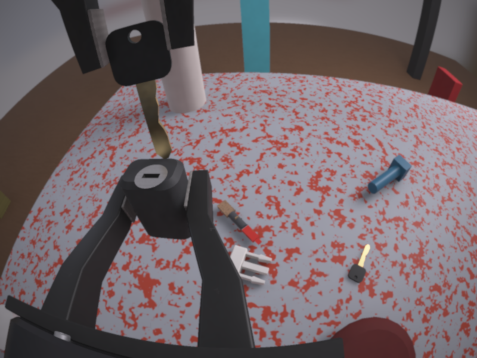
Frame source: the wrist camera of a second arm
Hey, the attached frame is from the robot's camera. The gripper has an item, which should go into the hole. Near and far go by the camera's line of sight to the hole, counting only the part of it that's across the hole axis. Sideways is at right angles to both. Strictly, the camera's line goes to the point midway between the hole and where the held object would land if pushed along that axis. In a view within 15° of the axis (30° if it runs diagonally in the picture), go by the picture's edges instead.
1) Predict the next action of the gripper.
Turn the item 16.5° clockwise, as seen from its tail end. Move the item 7.7 mm to the left and 7.4 mm toward the viewer. Then guide it straight in.
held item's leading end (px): (166, 157)
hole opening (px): (150, 175)
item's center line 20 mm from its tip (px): (152, 108)
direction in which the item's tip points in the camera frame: [0.07, 0.73, 0.68]
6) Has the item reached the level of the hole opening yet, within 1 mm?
yes
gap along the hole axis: 0.2 mm
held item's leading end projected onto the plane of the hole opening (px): (166, 157)
